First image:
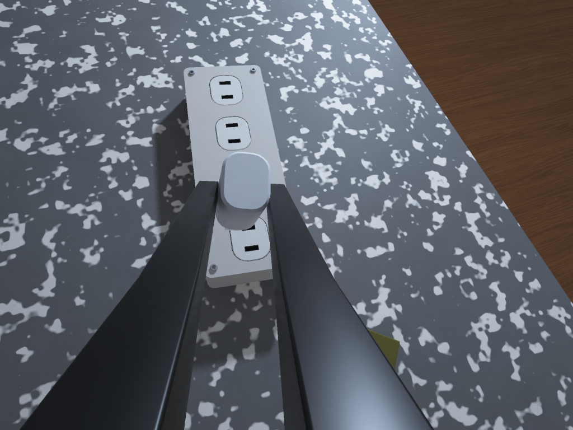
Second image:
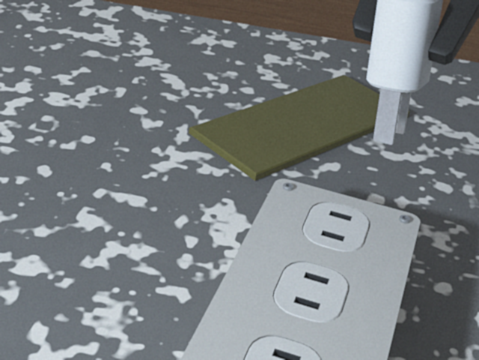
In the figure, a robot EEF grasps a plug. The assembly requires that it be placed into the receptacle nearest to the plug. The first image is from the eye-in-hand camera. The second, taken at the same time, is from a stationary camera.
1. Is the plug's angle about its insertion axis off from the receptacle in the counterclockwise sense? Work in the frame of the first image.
No.
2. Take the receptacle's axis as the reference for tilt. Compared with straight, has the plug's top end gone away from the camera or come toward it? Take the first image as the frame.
Toward
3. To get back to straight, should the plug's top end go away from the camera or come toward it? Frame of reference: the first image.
Away
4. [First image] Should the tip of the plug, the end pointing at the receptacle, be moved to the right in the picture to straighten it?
Yes
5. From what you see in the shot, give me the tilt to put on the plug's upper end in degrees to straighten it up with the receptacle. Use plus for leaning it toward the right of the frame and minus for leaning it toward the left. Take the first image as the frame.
-7°
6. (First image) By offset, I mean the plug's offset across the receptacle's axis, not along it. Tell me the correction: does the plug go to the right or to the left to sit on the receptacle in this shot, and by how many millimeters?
To the right, 9.4 millimeters
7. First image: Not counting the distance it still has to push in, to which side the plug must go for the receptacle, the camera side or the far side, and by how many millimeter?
To the far side, 3.9 mm.
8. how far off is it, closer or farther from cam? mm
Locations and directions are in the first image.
closer, 3.9 mm
